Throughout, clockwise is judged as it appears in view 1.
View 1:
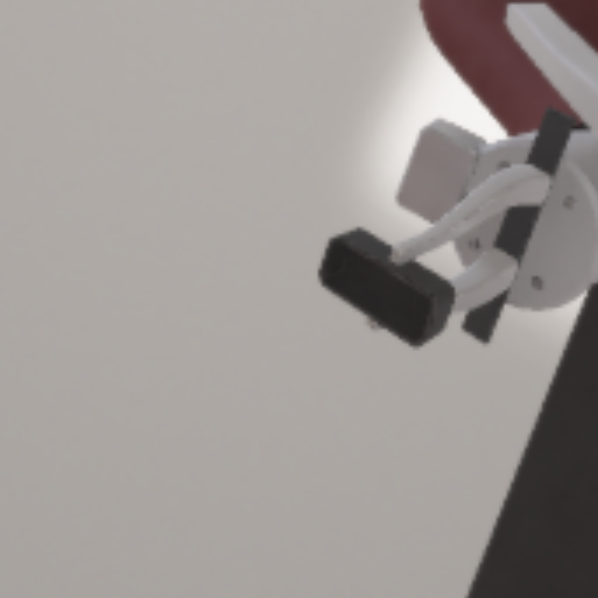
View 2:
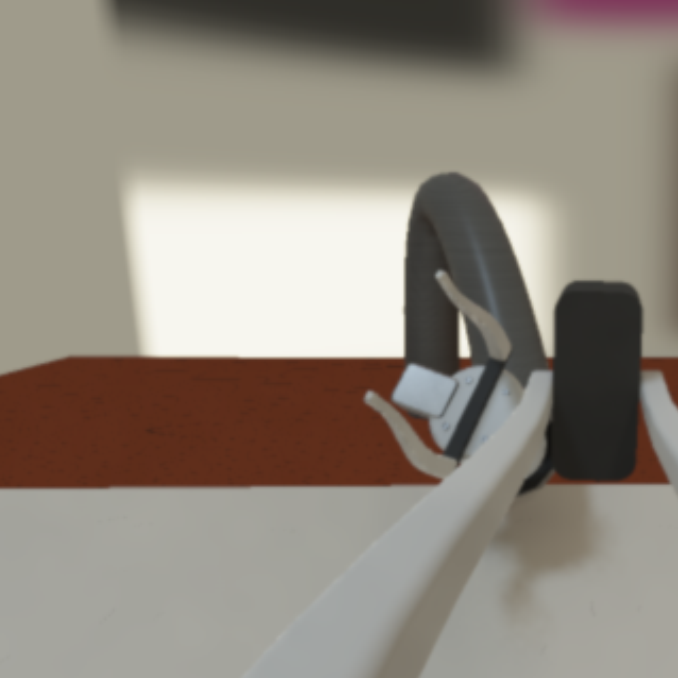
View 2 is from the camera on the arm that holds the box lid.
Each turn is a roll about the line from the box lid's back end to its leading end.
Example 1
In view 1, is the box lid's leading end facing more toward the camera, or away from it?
Toward
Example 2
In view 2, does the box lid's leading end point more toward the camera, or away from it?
Away
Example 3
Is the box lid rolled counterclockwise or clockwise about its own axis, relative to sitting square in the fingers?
Counterclockwise
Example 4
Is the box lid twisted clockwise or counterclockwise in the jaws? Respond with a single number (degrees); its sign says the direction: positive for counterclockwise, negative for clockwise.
2
